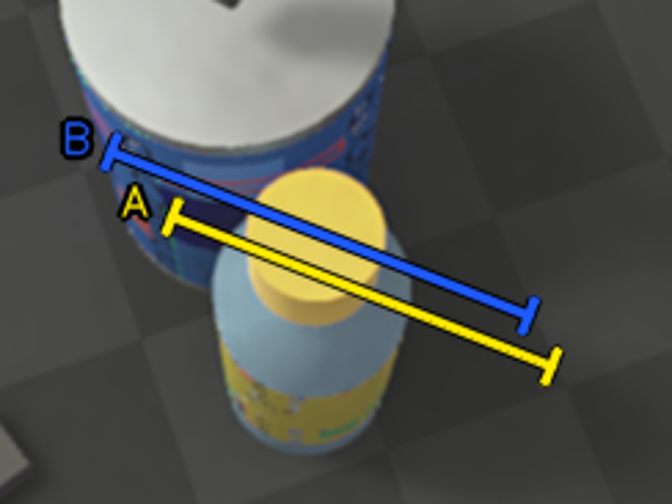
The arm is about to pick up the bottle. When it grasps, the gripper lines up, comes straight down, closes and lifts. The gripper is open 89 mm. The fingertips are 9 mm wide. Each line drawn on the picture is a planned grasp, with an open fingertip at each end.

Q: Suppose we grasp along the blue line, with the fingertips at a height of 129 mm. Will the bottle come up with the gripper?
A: No.
